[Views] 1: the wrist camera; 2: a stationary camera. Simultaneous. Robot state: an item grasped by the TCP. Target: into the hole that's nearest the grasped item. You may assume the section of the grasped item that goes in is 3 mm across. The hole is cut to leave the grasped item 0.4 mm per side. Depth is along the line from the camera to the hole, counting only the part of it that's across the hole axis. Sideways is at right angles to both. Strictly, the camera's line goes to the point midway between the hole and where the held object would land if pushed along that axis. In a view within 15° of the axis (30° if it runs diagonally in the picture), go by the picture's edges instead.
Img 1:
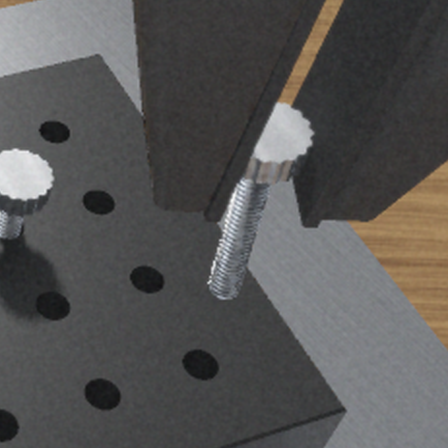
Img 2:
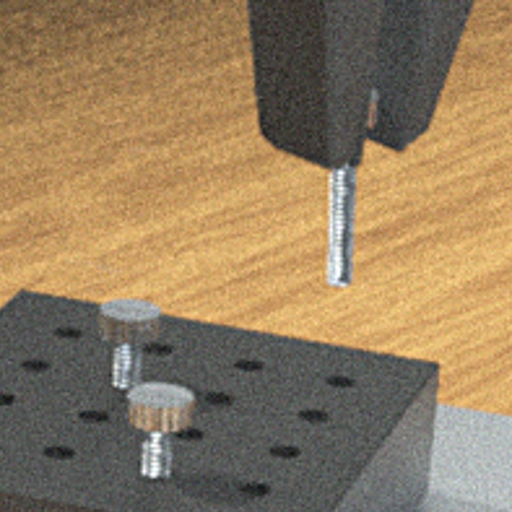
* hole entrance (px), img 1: (200, 364)
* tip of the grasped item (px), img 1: (223, 288)
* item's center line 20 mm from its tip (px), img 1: (261, 155)
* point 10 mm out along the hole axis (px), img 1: (225, 309)
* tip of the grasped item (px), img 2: (339, 282)
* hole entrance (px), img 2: (340, 381)
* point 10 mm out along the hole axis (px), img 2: (347, 302)
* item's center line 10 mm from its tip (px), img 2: (342, 203)
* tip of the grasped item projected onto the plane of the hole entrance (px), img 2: (331, 381)
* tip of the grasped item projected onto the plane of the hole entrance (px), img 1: (192, 357)
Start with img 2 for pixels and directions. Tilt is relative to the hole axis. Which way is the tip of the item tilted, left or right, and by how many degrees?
Right, 2.5 degrees
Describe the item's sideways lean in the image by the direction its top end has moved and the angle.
Left, 2.5°
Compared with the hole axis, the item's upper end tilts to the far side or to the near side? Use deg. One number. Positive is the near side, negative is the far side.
+5.3
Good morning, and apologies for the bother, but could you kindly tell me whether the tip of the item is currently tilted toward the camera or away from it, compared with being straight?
Away
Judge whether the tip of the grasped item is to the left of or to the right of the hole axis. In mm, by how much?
left, 1.1 mm
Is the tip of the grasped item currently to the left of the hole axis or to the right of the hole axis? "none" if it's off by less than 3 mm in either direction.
none
